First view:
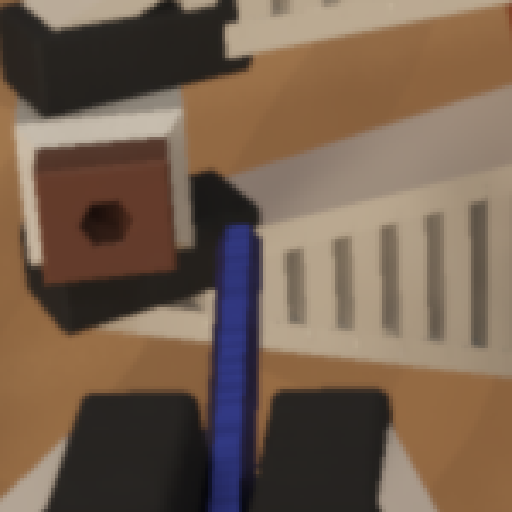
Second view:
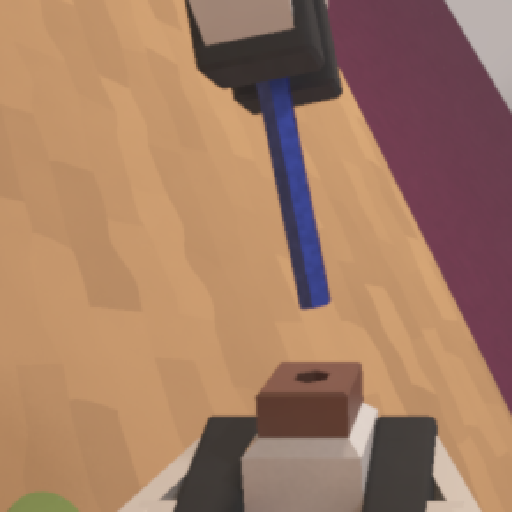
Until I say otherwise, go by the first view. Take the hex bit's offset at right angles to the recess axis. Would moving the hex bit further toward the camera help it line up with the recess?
No
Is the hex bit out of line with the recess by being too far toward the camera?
Yes
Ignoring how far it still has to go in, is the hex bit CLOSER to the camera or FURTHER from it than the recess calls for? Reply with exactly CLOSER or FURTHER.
CLOSER
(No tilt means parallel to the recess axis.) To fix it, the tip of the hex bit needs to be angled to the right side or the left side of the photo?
It needs to be angled to the left side.
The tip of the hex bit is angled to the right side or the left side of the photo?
It is angled to the right side.
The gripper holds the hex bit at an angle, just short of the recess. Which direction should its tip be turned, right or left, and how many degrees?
Left, 7 degrees
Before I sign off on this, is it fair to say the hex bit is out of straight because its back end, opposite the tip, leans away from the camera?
Yes
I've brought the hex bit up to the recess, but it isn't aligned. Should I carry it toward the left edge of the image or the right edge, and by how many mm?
The left edge, 10.1 mm
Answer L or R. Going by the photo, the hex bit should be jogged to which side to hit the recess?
L
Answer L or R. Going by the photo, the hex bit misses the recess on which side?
R
